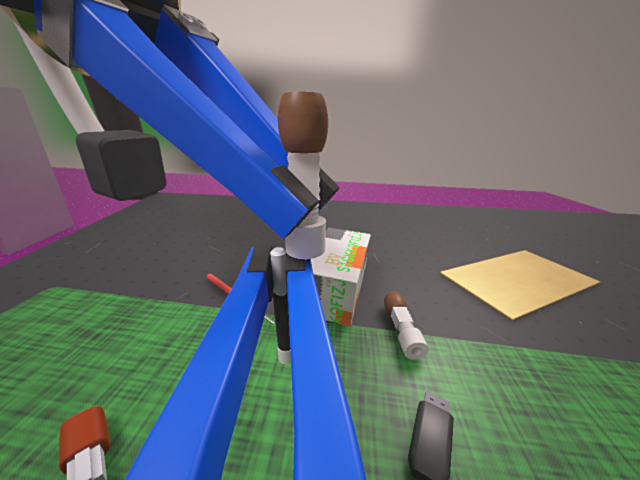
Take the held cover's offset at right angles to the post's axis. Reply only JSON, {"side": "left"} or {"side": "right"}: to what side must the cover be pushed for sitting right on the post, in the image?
{"side": "left"}
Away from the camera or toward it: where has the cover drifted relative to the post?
Toward it
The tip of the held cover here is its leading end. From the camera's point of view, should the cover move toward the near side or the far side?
Toward the far side.
